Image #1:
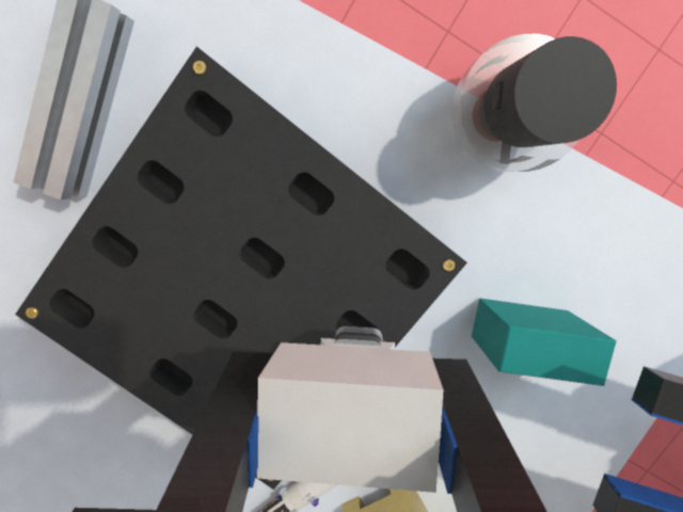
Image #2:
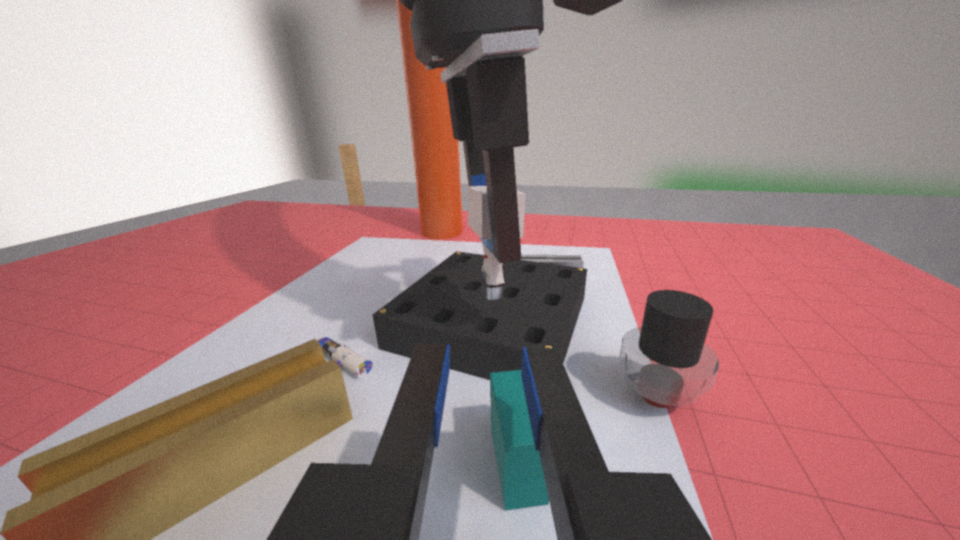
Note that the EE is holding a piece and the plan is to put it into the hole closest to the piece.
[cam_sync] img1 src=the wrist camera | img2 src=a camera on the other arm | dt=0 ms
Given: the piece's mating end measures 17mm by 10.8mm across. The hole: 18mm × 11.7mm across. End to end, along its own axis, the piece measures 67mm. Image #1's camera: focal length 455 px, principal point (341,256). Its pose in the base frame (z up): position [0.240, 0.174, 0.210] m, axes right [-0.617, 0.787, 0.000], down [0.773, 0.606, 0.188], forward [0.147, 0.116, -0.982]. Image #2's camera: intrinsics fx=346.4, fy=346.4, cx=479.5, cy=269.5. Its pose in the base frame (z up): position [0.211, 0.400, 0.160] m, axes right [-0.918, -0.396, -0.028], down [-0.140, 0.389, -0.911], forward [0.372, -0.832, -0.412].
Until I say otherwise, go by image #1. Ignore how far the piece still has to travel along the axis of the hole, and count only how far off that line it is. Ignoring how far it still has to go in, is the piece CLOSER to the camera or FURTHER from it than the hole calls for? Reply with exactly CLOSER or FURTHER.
CLOSER
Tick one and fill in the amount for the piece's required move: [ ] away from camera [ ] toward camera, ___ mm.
Away from camera, 3.8 mm
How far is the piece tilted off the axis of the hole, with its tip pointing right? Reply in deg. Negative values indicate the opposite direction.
4
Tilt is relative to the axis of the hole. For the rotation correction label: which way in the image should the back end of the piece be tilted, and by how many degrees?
Right, 4°
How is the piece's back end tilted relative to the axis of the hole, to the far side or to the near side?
near side
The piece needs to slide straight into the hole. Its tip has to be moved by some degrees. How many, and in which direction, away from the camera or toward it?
4 degrees, toward the camera.
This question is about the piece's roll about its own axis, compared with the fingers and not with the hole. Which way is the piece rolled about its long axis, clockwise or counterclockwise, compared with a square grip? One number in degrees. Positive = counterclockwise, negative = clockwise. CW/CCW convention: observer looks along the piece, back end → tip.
0
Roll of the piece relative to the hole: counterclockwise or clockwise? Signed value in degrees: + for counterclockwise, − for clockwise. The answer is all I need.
36
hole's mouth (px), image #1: (357,329)
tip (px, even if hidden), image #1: (358,340)
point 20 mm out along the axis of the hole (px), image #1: (359,348)
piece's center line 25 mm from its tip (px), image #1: (355,366)
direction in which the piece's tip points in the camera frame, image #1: [0.07, -0.13, 0.99]
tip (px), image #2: (491,294)
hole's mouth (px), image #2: (487,324)
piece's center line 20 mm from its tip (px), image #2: (492,265)
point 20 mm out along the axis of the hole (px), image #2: (486,298)
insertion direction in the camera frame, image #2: [0.03, 0.91, 0.41]
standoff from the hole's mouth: 22.0 mm
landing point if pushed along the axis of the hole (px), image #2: (492,323)
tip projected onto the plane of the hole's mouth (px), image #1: (356,321)
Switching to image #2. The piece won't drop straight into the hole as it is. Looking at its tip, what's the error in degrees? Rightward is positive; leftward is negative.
-2°
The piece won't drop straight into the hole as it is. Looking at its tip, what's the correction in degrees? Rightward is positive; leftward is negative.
+2°
